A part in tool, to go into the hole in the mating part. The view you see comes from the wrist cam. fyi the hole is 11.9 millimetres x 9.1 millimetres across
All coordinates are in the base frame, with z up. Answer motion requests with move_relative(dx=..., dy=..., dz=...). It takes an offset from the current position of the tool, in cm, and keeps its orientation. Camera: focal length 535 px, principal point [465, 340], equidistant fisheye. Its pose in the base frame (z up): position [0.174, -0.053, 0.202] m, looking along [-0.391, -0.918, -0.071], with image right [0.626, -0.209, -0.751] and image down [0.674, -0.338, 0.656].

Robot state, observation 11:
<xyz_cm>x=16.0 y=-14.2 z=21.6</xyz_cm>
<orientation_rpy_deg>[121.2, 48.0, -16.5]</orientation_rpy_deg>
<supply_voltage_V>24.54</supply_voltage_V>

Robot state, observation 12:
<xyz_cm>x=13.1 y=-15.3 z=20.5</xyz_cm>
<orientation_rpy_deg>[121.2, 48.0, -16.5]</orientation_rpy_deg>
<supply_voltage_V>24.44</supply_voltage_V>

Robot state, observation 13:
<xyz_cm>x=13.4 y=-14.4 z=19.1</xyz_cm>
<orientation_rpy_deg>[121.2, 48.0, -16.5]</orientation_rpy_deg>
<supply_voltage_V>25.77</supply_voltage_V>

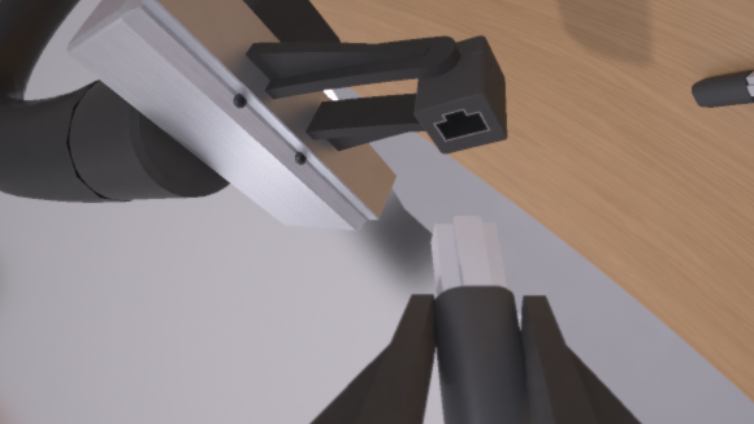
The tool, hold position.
move_relative(dx=0.0, dy=0.0, dz=0.0)
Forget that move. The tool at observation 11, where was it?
x=16.0 y=-14.2 z=21.6
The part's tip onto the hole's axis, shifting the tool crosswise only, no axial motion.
move_relative(dx=-0.3, dy=-1.4, dz=0.3)
